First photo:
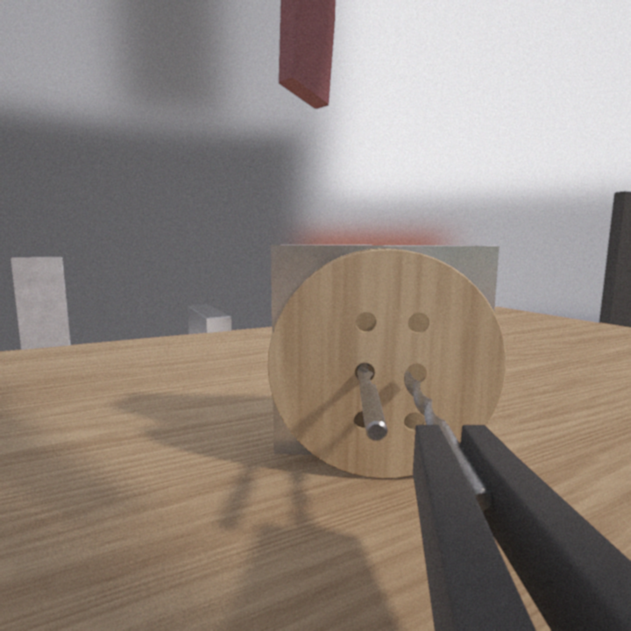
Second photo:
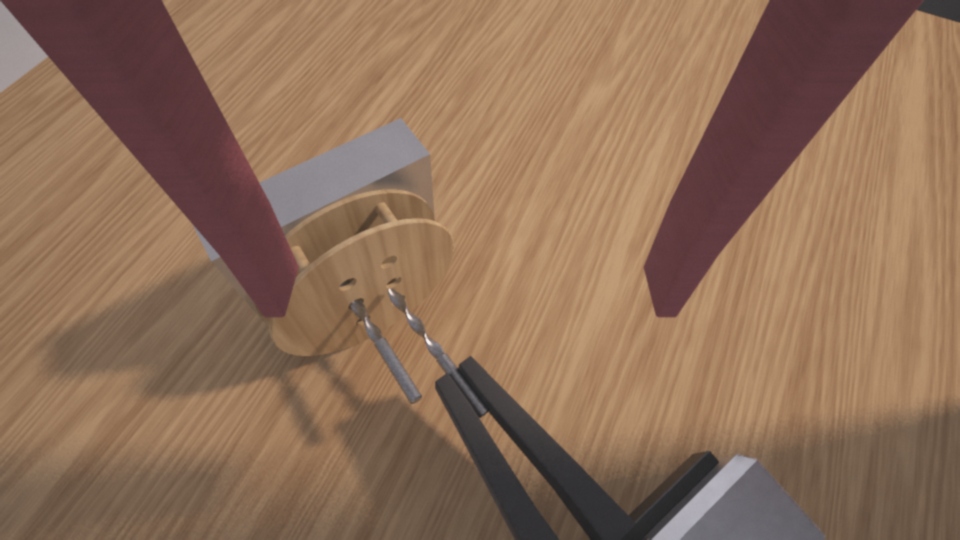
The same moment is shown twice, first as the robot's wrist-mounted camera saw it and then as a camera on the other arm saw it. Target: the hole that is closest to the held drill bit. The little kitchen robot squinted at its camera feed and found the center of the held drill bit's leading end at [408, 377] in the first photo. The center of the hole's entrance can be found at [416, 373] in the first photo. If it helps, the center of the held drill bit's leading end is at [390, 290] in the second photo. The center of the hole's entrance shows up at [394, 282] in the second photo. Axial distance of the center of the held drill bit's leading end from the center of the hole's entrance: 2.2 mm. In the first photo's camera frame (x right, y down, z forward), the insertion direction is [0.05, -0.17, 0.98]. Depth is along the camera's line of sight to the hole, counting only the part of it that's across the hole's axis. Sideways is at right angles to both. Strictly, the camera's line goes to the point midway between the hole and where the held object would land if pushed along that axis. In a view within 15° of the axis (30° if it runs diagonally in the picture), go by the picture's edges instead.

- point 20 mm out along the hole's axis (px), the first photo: [427, 391]
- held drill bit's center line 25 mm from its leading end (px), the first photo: [426, 407]
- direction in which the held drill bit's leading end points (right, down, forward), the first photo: [-0.02, -0.25, 0.97]
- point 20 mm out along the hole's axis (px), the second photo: [416, 316]
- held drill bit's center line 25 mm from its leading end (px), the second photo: [422, 332]
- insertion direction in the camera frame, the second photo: [-0.57, -0.74, 0.37]
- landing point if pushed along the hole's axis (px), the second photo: [388, 286]
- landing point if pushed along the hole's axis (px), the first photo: [408, 375]
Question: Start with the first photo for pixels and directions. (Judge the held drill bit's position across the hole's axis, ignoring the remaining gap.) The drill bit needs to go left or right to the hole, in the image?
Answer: Right
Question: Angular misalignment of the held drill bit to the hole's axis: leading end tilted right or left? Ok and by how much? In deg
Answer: 1 degree left
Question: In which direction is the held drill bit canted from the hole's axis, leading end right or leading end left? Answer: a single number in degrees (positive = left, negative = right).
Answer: 1
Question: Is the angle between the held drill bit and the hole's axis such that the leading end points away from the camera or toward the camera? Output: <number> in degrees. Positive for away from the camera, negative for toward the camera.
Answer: -6
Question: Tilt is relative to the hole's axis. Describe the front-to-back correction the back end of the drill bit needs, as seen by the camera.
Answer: Leaning toward the camera
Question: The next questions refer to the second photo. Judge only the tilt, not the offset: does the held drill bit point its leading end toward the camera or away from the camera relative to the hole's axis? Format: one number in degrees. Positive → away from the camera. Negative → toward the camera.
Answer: -5
